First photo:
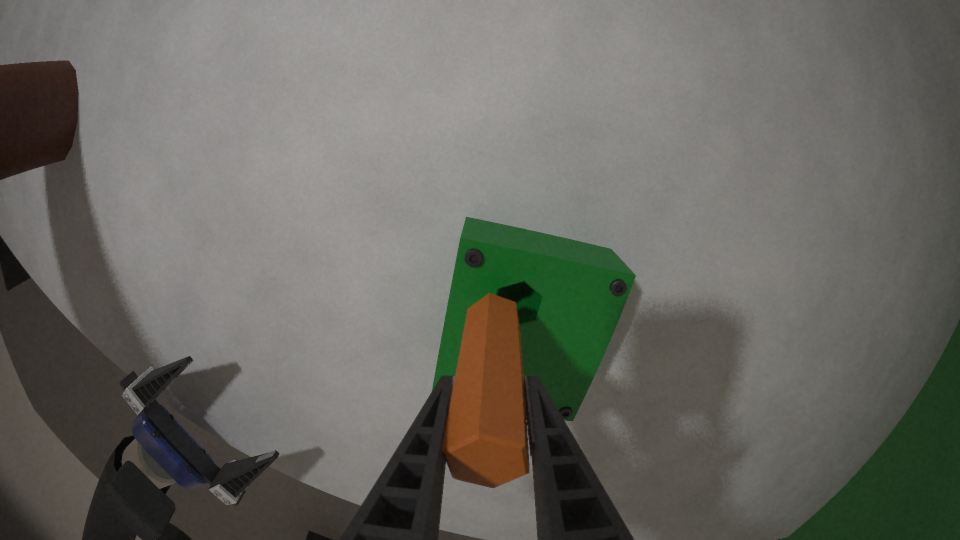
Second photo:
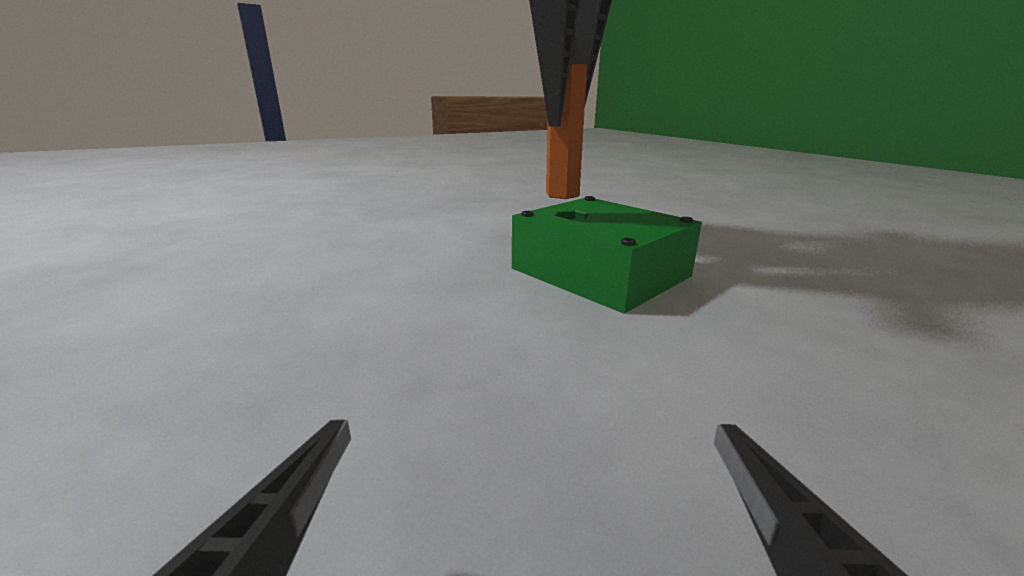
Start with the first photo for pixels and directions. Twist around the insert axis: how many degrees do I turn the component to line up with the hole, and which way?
22°, clockwise
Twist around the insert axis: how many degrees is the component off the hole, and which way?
22°, counterclockwise
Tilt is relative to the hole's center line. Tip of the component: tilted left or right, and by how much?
Right by 2°
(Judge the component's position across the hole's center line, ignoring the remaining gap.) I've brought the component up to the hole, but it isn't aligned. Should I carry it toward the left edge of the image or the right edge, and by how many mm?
The right edge, 8.0 mm
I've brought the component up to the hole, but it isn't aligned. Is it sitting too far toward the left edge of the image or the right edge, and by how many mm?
The left edge, 8.0 mm
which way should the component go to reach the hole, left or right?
right
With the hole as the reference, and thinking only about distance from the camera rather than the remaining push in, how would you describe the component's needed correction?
Further from the camera
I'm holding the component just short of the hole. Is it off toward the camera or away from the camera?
It's off toward the camera.
